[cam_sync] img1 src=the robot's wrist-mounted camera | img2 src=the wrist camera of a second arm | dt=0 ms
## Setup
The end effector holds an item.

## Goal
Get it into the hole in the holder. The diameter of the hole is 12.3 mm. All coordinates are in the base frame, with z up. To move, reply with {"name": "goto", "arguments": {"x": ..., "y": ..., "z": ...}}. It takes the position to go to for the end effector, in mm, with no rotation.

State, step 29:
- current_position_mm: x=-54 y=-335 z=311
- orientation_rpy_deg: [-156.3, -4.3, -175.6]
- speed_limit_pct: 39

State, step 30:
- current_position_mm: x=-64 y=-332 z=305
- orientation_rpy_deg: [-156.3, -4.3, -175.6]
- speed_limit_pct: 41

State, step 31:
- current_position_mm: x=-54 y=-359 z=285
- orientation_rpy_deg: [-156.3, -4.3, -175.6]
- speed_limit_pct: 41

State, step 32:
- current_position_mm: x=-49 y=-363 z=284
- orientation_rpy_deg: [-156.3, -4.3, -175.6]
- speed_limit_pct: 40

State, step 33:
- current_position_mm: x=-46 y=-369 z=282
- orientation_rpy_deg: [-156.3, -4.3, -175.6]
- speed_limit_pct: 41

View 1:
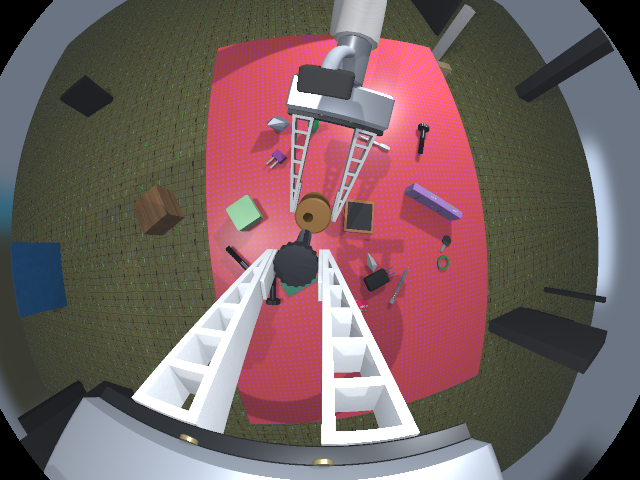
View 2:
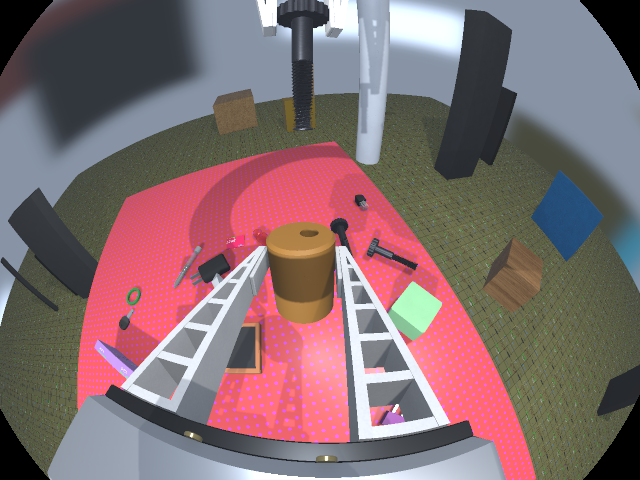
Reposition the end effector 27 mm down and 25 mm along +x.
{"name": "goto", "arguments": {"x": -21, "y": -369, "z": 255}}

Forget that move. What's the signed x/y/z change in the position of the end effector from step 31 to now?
x=8 y=-10 z=-3
